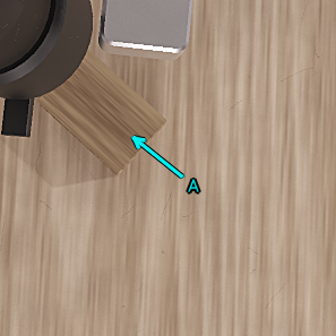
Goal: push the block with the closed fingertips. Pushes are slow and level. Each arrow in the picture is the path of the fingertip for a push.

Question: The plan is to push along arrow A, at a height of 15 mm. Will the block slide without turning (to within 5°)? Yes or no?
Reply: Yes
